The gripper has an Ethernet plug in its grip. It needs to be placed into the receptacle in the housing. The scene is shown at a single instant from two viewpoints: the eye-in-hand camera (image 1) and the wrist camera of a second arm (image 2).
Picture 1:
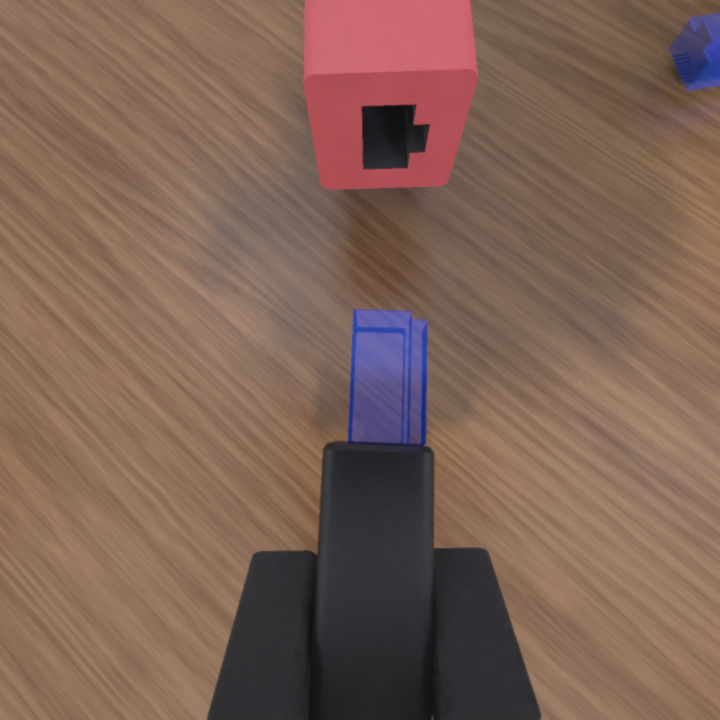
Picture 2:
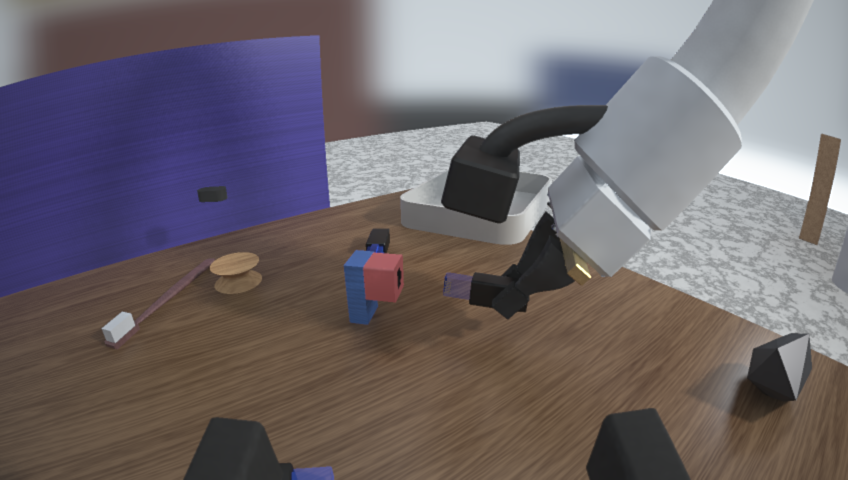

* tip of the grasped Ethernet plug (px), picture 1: [381, 322]
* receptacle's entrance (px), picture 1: [387, 140]
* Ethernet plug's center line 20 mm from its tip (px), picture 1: [376, 486]
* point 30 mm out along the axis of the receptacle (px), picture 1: [395, 346]
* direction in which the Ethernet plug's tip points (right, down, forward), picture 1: [0.04, -0.98, 0.17]
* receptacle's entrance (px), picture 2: [398, 278]
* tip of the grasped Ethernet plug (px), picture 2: [445, 283]
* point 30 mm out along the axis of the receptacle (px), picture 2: [451, 282]
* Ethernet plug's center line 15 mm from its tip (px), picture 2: [471, 288]
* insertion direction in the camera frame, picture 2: [-0.98, -0.06, 0.18]
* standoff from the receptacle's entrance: 26.8 mm
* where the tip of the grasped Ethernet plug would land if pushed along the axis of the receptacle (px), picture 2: [398, 280]
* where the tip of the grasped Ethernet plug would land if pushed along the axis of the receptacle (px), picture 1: [375, 141]
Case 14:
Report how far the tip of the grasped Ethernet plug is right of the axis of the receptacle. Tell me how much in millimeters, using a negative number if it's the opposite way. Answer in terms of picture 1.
-1.7
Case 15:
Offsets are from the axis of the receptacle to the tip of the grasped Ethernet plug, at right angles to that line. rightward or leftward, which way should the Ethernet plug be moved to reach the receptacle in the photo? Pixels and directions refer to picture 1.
rightward
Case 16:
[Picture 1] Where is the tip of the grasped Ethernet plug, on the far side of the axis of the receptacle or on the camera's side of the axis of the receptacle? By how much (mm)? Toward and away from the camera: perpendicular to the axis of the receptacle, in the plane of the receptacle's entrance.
far side, 0.1 mm
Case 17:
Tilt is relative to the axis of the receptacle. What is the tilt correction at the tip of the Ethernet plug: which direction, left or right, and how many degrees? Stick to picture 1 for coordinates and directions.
Left, 4°
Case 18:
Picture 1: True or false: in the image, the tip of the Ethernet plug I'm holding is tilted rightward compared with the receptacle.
True
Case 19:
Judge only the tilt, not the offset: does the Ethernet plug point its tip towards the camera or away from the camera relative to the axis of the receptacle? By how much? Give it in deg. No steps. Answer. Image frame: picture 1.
towards, 3°
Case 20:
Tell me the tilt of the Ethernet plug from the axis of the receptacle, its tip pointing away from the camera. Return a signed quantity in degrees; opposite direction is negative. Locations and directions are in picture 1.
-3
